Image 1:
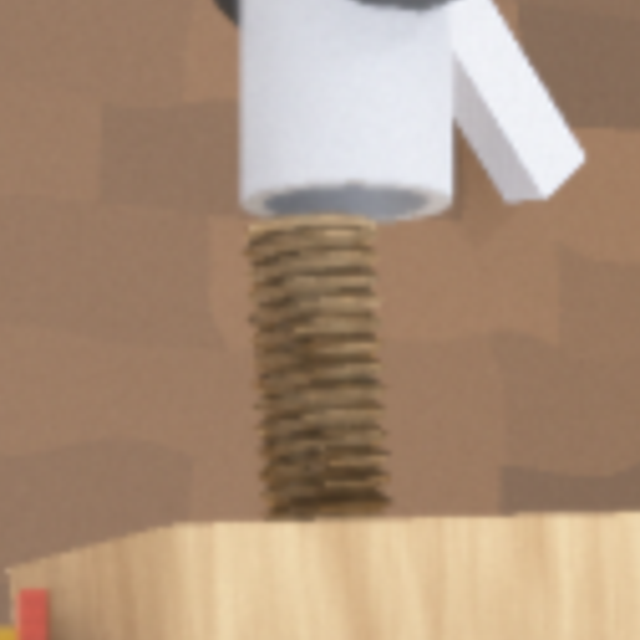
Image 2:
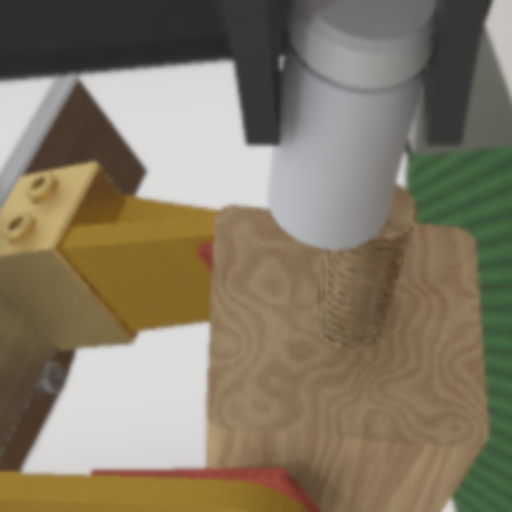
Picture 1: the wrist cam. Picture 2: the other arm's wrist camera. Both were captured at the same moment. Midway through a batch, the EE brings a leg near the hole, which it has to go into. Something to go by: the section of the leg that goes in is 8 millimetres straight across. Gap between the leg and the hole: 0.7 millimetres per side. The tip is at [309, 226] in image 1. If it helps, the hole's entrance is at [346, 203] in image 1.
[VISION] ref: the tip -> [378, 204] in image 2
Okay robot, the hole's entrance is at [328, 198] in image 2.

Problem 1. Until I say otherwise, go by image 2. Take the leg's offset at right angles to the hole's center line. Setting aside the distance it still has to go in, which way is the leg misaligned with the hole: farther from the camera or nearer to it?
Farther

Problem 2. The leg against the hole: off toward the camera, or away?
away

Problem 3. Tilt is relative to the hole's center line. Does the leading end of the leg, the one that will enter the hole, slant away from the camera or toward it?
away

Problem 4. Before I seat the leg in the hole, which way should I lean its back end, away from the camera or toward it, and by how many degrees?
Away from the camera, by 3.1 degrees.

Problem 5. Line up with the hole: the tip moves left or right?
left

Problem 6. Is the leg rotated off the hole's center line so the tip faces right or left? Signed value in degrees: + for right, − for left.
0.1

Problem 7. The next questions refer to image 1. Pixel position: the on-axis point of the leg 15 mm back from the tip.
[324, 485]

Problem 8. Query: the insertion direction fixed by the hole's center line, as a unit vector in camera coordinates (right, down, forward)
[0.00, -1.00, 0.08]

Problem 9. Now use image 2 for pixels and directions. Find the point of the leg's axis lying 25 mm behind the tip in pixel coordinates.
[339, 357]

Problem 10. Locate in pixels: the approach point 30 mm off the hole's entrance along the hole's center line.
[295, 368]

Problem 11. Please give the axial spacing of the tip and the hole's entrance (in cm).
0.03

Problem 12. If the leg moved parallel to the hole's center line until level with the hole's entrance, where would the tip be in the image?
[378, 202]

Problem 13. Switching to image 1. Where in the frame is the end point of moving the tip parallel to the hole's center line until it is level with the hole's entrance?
[309, 220]
